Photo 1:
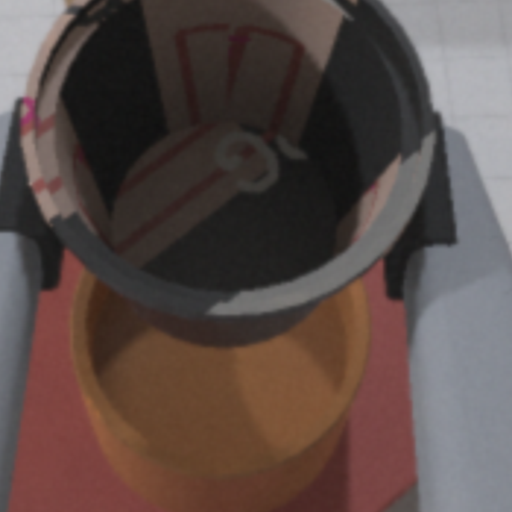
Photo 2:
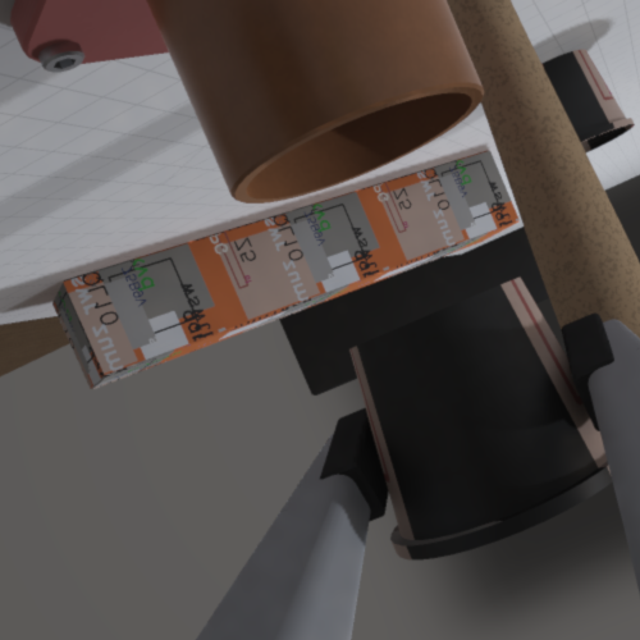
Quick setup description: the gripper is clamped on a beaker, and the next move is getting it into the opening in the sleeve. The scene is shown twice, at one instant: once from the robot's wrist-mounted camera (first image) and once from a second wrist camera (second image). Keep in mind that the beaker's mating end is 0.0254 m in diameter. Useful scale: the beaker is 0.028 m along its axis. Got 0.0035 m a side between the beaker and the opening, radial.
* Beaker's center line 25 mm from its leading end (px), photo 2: (505, 479)
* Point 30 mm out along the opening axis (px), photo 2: (448, 355)
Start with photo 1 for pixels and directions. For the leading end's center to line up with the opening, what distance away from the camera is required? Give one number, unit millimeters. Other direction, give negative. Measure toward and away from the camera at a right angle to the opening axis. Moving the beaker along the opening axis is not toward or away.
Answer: -2.7
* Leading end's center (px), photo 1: (224, 228)
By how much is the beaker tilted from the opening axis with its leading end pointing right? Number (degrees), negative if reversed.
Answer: -0.1
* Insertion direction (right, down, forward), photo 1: [-0.04, 0.47, 0.88]
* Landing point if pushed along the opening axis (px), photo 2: (365, 151)
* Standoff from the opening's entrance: 24.0 mm
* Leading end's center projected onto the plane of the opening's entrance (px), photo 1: (222, 299)
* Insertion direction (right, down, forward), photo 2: [-0.39, -0.92, -0.04]
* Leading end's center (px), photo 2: (435, 313)
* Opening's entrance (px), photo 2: (360, 149)
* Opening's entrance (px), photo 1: (221, 321)
